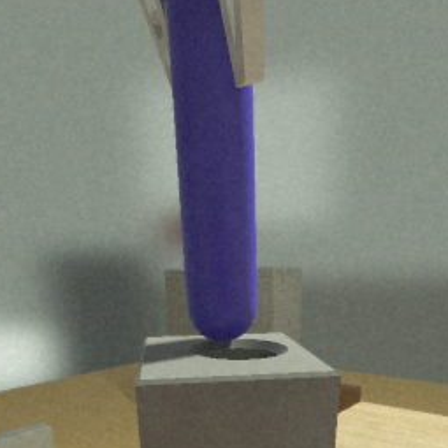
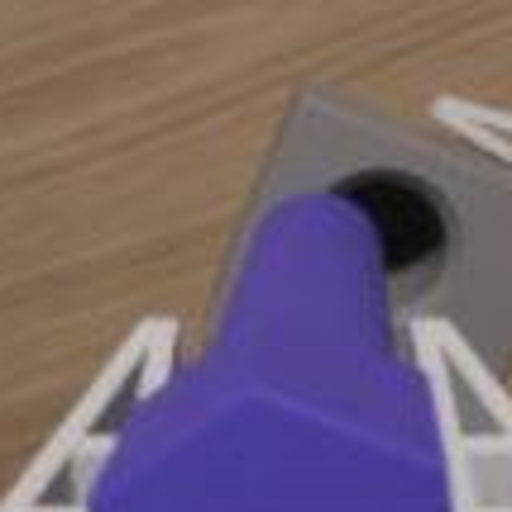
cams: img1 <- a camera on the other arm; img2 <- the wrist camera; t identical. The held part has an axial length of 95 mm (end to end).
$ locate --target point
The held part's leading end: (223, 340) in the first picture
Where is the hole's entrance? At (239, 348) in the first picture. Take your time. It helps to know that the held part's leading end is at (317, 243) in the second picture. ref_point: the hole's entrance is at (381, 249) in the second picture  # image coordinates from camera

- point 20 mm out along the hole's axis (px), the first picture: (238, 257)
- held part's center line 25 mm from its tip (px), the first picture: (219, 232)
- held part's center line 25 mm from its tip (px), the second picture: (312, 289)
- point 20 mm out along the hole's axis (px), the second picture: (393, 284)
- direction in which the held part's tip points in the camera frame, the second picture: [0.05, -0.17, 0.98]
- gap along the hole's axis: 0.2 mm
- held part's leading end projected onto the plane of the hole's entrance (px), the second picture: (317, 243)
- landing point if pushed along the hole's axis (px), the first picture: (223, 341)

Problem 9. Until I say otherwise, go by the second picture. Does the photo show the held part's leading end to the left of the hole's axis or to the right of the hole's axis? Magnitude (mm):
left, 8.7 mm

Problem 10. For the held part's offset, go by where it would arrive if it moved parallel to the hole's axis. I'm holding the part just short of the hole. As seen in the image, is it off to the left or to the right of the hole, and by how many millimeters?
To the left, 8.7 mm

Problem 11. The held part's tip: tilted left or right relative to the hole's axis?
right

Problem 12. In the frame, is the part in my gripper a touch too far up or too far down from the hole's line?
up

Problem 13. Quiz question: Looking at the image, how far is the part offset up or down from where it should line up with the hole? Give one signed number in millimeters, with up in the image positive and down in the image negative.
+0.9 mm
